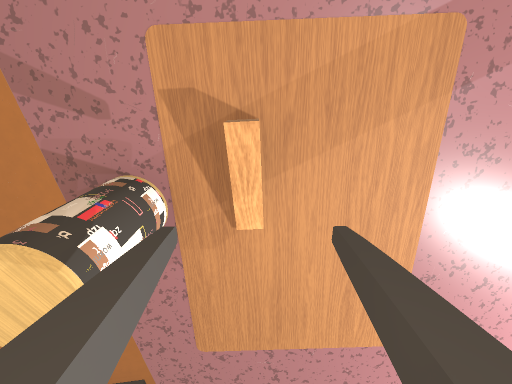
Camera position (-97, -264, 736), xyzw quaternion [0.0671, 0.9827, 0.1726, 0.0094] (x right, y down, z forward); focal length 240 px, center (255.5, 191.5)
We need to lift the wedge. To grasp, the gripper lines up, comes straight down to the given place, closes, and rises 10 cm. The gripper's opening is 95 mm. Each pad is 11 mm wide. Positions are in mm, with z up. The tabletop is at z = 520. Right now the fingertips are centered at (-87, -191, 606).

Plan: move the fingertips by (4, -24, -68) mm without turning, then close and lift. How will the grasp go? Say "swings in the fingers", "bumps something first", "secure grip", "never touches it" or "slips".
secure grip

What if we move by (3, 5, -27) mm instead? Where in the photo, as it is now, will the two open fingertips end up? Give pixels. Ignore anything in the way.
(186, 221) and (317, 221)

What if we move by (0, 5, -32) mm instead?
(191, 217) and (319, 217)

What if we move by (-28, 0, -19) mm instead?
(225, 214) and (364, 214)

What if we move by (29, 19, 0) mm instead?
(140, 264) and (287, 264)
